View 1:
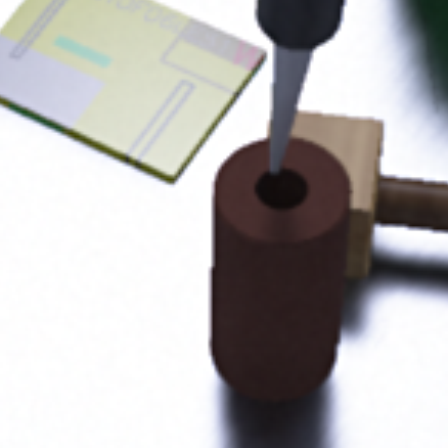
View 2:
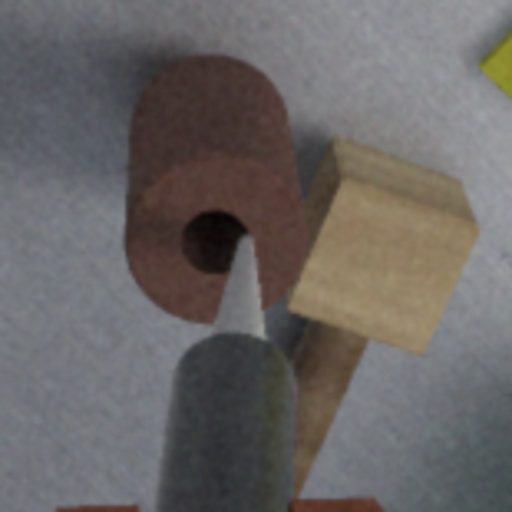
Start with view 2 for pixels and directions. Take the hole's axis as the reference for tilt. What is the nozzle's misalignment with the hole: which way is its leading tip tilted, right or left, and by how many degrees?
Right, 4 degrees
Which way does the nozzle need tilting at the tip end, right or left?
Left
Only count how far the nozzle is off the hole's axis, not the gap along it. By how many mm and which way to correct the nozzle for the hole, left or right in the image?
3 mm left
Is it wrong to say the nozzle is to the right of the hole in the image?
No
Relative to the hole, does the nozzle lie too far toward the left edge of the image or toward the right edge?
It lies too far toward the right edge.
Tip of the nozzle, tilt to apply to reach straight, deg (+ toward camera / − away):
-2°
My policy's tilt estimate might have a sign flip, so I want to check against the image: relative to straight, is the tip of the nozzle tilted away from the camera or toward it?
The tip is tilted toward the camera.
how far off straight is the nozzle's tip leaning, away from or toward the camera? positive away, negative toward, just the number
-2°
